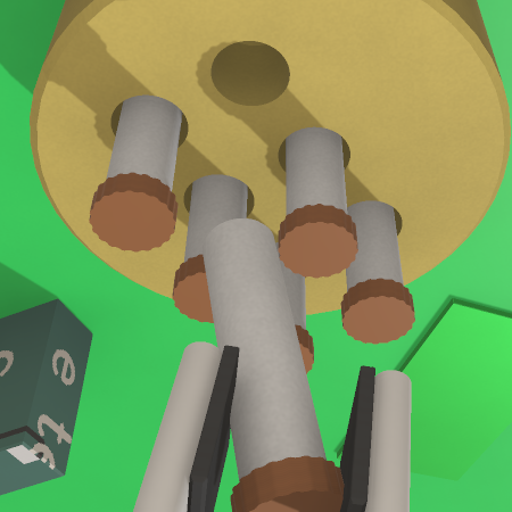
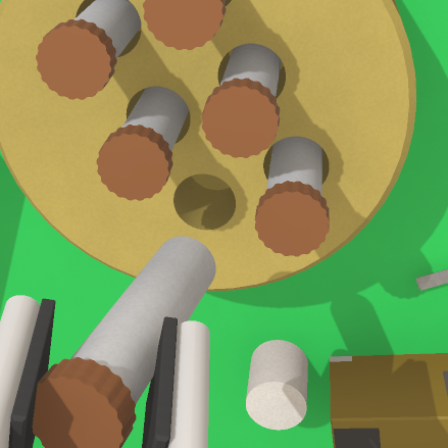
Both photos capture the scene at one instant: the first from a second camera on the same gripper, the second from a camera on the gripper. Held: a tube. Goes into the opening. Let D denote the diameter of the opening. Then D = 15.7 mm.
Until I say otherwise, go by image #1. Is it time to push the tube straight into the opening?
No. Swing the tube's back end 10 degrees to the left, pivoting on its tip. Move the tube 7.4 mm toward the viewer. Then slide it straight in.
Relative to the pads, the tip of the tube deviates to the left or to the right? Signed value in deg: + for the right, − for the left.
-18
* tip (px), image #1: (237, 241)
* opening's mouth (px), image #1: (250, 74)
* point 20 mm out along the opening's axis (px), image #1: (247, 135)
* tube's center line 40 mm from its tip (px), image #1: (277, 442)
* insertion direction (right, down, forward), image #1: [-0.09, -0.66, 0.75]
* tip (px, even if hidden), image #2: (187, 262)
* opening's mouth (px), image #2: (204, 202)
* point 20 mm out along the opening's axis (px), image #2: (192, 242)
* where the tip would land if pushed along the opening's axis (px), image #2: (212, 176)
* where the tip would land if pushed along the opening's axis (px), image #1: (245, 103)
